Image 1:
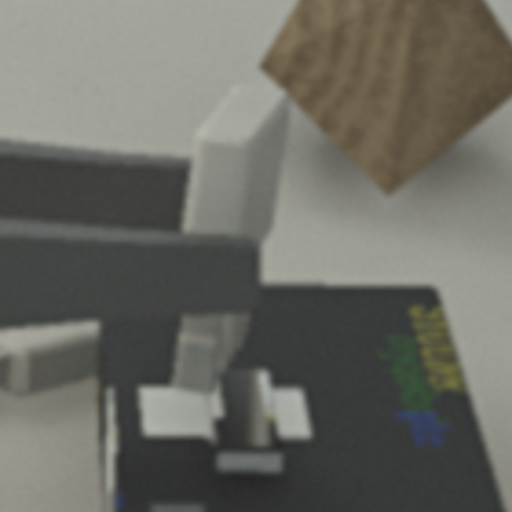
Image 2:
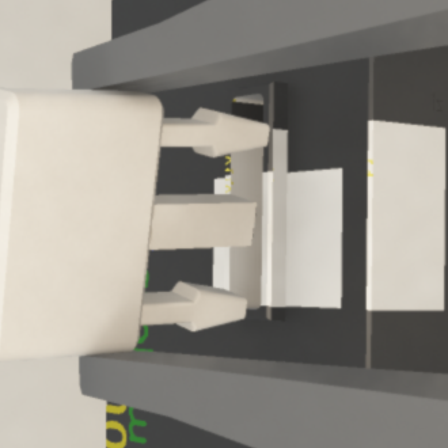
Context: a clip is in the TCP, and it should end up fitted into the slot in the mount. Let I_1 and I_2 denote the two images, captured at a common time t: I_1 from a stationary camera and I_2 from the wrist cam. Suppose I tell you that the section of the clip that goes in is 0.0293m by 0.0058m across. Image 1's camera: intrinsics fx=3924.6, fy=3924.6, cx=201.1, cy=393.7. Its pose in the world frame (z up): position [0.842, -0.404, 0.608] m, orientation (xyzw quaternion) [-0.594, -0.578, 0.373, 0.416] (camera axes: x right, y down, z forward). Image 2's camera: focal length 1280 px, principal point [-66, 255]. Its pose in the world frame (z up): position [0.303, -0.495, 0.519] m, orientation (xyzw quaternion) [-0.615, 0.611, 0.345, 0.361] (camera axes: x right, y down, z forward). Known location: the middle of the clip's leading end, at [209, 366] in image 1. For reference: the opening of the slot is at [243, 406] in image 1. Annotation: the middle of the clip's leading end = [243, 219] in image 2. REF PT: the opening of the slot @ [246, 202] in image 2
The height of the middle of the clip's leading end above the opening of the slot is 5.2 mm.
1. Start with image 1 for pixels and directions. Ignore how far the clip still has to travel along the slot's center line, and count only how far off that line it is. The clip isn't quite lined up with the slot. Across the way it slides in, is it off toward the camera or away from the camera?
away
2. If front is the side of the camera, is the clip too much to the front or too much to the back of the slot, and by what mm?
Too much to the back, 2 mm.
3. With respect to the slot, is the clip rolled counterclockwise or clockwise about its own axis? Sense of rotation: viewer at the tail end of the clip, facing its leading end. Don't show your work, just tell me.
clockwise
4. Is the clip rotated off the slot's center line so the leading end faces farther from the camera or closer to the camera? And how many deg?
4° closer
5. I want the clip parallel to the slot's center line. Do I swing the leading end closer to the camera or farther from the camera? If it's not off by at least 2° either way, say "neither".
farther
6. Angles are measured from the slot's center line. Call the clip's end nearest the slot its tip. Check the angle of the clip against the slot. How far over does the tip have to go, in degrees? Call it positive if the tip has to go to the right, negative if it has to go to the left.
+6°
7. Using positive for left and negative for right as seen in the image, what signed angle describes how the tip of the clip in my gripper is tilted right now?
6°
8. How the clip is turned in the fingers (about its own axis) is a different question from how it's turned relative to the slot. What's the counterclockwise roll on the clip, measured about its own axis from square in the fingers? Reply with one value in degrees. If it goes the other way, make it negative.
-14
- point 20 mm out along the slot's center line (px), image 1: [249, 278]
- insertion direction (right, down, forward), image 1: [-0.04, 0.93, 0.38]
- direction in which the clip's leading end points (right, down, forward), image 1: [-0.14, 0.94, 0.32]
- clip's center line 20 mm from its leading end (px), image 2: [116, 223]
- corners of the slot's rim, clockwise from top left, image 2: [231, 97], [263, 92], [261, 309], [229, 308]
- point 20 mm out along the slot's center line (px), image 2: [133, 195]
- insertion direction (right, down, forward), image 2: [0.86, 0.02, 0.50]
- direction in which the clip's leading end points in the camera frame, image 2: [0.91, -0.03, 0.41]
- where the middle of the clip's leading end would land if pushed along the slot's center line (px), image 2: [272, 220]
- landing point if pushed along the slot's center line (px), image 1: [207, 399]
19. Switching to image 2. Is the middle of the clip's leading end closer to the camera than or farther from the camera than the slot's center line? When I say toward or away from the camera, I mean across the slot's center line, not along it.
closer
